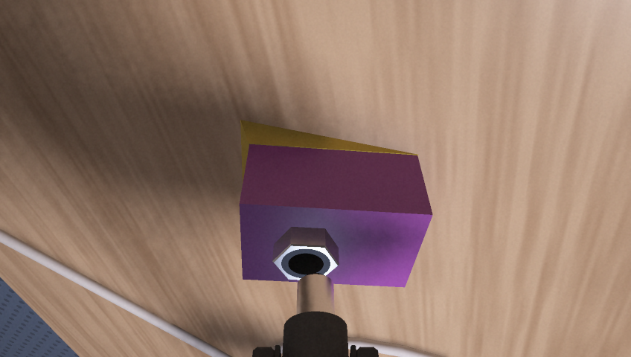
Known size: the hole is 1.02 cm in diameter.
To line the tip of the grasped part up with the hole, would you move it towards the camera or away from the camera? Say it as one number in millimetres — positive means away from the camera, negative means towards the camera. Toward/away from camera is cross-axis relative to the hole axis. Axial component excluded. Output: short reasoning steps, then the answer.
Tip at x=315, y=280, hole at x=305, y=264
Gap along the axis ≈ 7.4 mm
Pushed straight in, it lands at x=315, y=258
Its miss has a component of 6.2 px towards the camera
Scale that way ≈ 2.14 px/mm
Offset = 6.2 / 2.14 = 2.9 mm
Answer: 2.9

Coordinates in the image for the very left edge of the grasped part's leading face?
x=302, y=280

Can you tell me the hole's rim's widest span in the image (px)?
35 px

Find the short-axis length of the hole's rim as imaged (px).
21 px

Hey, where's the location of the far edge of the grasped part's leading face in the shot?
x=315, y=287

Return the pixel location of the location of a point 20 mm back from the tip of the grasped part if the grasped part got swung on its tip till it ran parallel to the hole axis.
x=315, y=351
